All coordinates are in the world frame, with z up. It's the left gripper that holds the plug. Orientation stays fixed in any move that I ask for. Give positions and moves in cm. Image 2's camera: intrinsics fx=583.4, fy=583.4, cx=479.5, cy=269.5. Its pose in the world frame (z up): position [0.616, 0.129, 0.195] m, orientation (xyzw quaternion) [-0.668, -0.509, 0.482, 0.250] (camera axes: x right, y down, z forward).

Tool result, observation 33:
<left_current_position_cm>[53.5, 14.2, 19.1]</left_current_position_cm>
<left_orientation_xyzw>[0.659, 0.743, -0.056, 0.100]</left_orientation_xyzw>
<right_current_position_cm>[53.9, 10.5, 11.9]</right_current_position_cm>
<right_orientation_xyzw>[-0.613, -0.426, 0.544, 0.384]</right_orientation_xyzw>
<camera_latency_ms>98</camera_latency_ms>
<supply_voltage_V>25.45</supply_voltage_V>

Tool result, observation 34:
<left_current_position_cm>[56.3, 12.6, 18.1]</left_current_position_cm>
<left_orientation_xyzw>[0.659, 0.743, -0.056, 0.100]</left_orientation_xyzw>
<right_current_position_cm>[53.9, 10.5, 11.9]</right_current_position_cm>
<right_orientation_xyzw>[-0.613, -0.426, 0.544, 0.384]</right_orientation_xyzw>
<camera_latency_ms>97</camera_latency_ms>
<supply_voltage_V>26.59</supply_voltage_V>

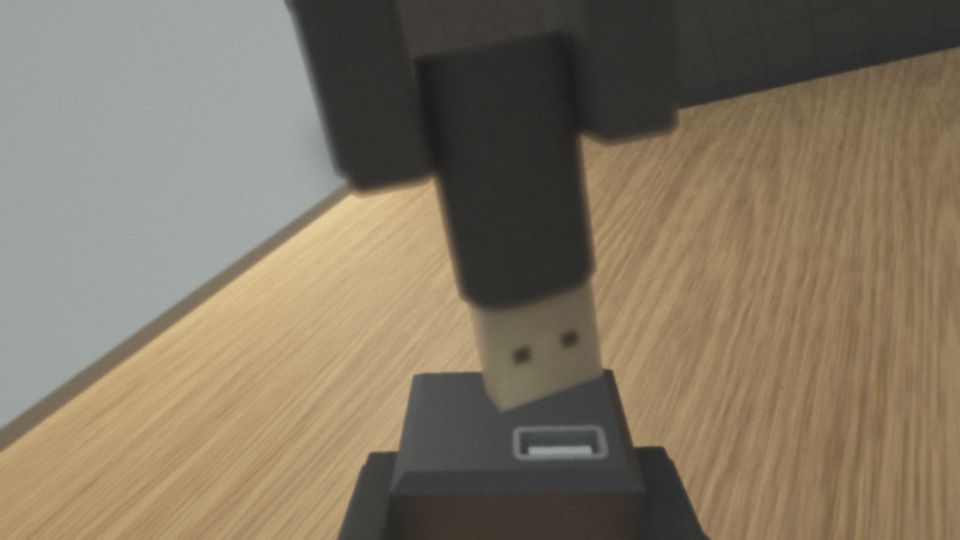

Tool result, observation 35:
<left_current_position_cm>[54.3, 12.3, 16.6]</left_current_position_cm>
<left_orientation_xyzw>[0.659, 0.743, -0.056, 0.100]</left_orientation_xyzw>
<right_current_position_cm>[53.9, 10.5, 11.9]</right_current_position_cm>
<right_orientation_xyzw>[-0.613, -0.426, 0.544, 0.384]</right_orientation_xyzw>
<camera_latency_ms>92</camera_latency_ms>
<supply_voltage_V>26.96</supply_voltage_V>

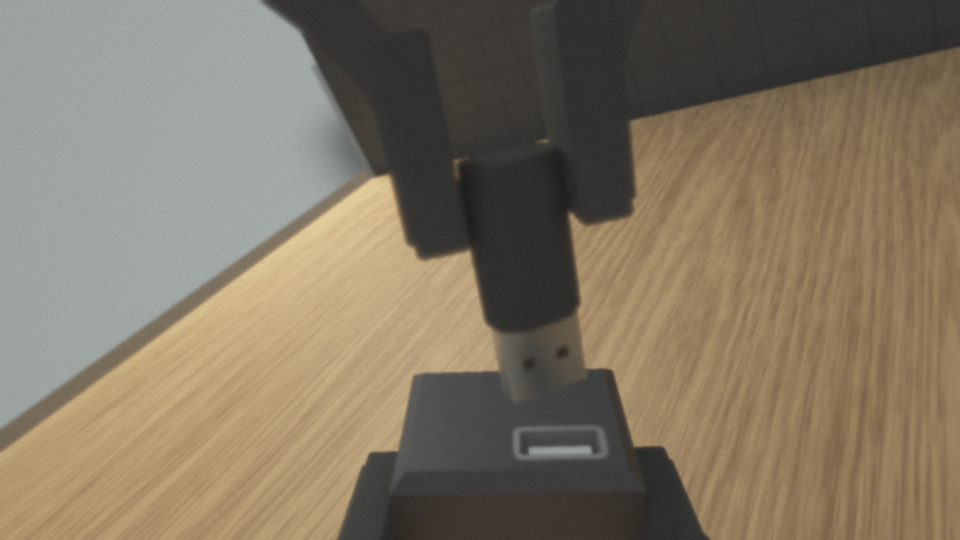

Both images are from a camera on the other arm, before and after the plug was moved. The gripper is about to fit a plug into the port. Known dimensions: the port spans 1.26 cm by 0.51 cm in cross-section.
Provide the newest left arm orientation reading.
[0.659, 0.743, -0.056, 0.100]

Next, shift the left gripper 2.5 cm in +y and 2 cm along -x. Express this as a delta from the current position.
[-2.0, 2.5, 0.0]

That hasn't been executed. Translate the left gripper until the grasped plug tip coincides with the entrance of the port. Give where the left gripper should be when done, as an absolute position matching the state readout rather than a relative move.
[54.3, 12.1, 15.5]
